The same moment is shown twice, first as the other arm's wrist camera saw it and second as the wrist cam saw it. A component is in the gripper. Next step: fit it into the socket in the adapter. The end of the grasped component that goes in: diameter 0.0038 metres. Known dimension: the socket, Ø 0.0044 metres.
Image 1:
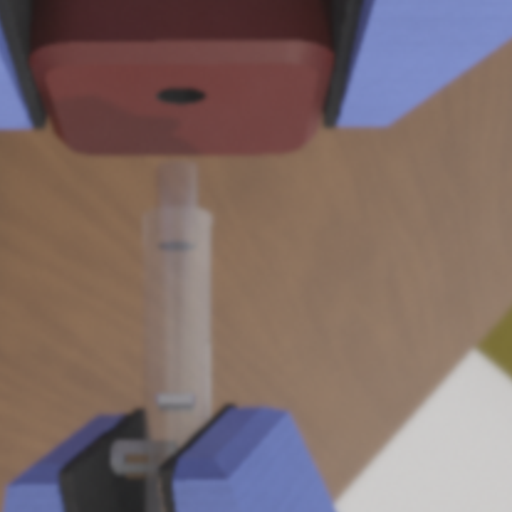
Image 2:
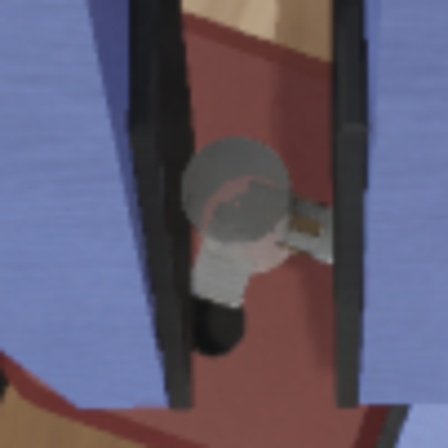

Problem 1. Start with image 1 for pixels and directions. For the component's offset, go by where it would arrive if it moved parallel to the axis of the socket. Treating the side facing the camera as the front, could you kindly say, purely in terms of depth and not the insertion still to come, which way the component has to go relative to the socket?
Toward the front
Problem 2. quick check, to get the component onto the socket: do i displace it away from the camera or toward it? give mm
toward the camera, 7 mm
